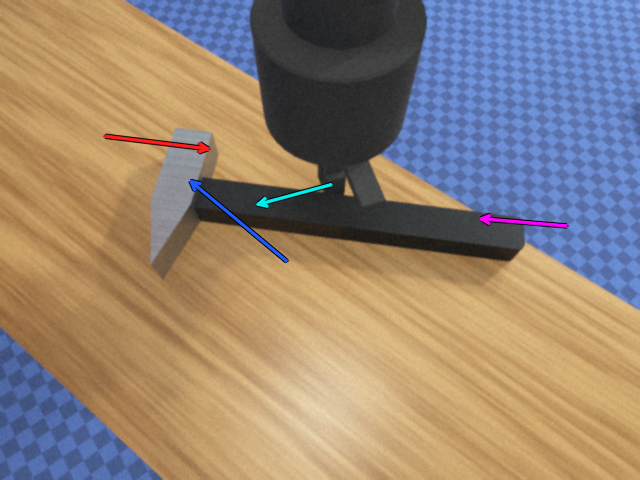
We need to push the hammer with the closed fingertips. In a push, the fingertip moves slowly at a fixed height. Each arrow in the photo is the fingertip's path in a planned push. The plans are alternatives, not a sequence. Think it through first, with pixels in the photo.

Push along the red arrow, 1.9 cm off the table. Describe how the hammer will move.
Center of mass: [203, 193]
Path: [105, 136] to [207, 148]
Looking along the push, its line passes 3.0 cm left of the center of mass.
Pushing on the left turns it clockwise.
Answer: It slides, and turns clockwise by about 30° (seen from above).

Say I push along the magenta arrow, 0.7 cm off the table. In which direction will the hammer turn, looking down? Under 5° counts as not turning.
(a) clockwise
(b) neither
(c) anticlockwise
Center of mass: [203, 193]
Path: [566, 225] to [481, 218]
Looking along the push, its line passes 0.2 cm right of the center of mass.
That leaves almost no lever to turn it.
Answer: b
